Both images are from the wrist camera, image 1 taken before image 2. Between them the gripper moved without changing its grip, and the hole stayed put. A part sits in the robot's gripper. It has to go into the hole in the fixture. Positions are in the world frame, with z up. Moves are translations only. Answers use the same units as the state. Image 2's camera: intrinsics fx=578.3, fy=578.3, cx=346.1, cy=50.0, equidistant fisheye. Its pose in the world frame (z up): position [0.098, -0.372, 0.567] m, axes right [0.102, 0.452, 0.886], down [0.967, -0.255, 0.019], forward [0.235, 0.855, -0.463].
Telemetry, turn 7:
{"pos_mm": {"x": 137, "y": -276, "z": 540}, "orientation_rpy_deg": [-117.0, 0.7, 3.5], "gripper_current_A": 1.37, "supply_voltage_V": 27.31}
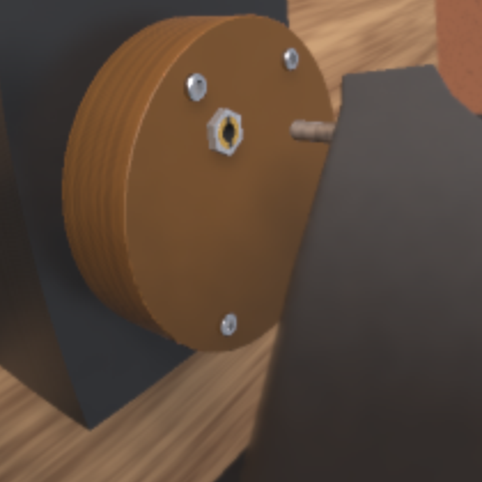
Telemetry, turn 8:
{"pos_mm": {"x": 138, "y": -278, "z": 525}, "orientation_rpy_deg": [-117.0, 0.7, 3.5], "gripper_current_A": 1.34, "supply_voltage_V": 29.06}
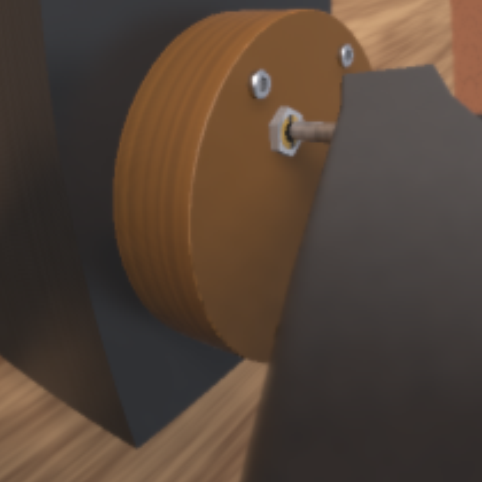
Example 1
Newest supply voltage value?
29.06 V

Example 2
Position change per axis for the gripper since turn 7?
{"x": 1, "y": -2, "z": -15}
